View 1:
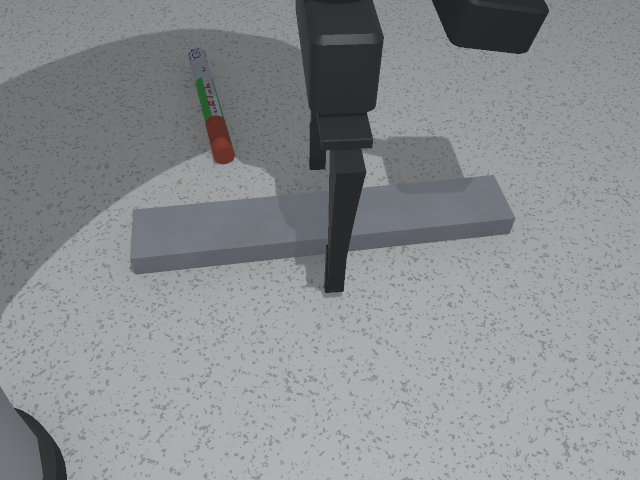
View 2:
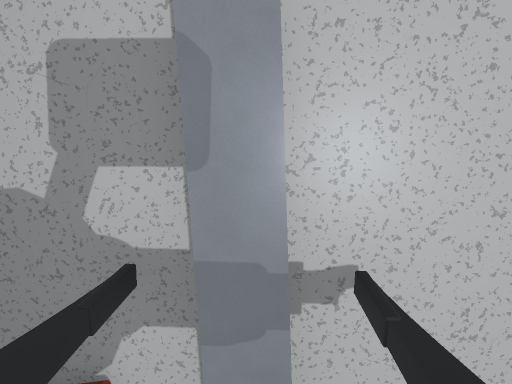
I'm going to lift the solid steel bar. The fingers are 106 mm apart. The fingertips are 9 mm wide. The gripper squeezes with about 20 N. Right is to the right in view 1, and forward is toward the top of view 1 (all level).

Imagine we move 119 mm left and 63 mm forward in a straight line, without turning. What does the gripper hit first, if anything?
The solid steel bar
